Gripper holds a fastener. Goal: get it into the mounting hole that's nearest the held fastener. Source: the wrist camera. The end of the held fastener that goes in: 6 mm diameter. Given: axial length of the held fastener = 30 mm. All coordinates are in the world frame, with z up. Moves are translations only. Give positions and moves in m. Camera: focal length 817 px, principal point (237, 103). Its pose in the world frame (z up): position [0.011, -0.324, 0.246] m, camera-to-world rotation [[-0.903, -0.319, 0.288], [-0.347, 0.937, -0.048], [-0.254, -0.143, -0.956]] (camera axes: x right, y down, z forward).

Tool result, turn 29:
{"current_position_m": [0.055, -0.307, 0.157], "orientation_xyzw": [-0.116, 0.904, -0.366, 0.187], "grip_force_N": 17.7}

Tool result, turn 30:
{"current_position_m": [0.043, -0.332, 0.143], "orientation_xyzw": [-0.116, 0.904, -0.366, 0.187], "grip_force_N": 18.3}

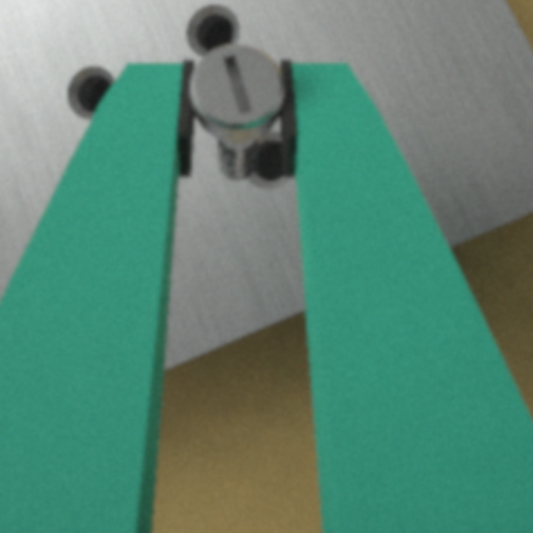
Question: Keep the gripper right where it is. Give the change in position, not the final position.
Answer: [0.000, 0.000, 0.000]
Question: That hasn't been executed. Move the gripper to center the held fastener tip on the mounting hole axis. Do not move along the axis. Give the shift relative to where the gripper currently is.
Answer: [-0.001, -0.002, 0.000]
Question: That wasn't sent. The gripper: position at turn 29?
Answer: [0.055, -0.307, 0.157]
